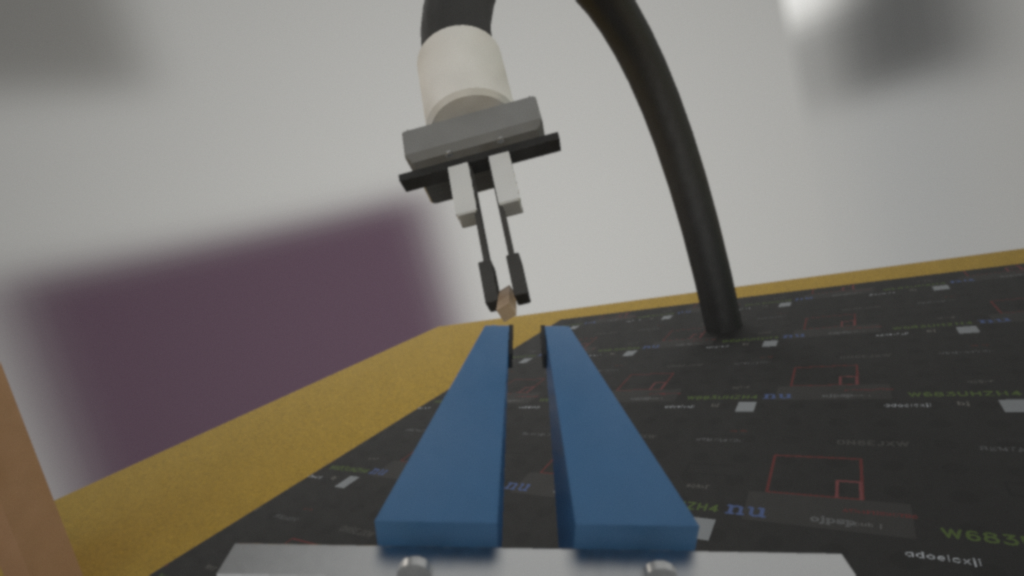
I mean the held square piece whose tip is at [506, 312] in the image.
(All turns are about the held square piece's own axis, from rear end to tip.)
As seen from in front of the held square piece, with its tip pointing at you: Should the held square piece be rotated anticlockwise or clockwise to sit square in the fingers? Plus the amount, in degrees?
Clockwise, 18 degrees
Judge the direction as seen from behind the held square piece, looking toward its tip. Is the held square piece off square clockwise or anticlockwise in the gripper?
Clockwise
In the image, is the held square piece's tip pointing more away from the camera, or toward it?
Toward
